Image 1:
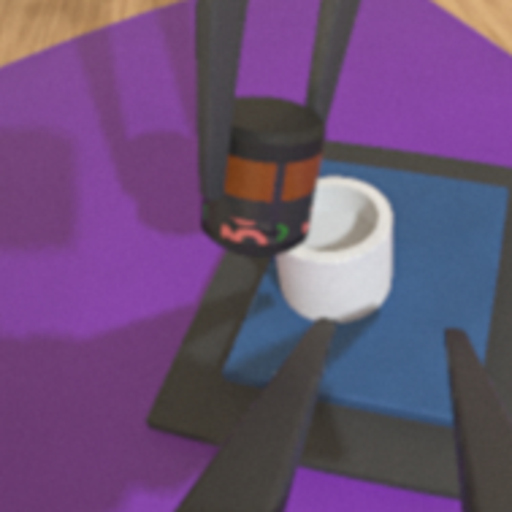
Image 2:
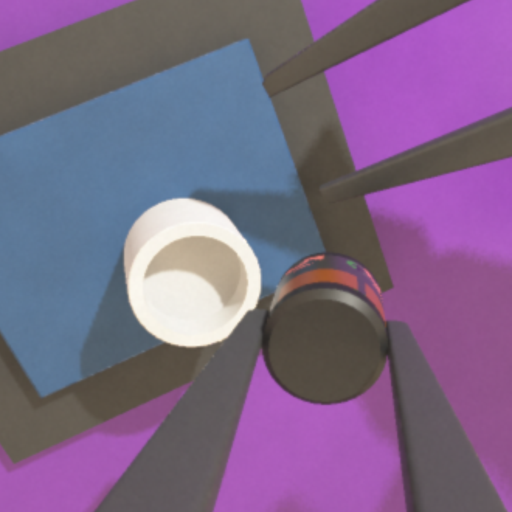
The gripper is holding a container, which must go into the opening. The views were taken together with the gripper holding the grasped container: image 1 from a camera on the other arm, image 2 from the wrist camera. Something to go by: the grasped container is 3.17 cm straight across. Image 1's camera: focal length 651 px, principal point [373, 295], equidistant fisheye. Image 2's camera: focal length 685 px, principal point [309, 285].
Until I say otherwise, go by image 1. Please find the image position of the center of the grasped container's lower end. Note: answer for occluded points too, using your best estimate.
[254, 230]
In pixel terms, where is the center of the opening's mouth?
[330, 216]
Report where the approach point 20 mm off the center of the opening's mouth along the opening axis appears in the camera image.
[327, 172]
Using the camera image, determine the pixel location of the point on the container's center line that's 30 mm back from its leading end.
[265, 134]
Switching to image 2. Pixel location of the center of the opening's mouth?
[196, 286]
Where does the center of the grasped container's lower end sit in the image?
[328, 301]
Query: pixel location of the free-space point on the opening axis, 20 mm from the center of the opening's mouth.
[205, 309]
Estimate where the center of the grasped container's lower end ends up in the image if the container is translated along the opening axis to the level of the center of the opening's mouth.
[305, 275]
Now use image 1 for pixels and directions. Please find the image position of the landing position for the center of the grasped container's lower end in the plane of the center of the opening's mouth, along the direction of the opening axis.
[265, 284]
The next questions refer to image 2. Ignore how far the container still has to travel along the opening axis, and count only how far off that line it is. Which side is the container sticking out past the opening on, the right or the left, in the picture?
right
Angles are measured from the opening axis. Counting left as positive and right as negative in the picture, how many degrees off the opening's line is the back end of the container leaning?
20°
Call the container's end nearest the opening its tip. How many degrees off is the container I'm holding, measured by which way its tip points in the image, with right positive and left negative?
20°
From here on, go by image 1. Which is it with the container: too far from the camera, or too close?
Too close to the camera, 26 mm.
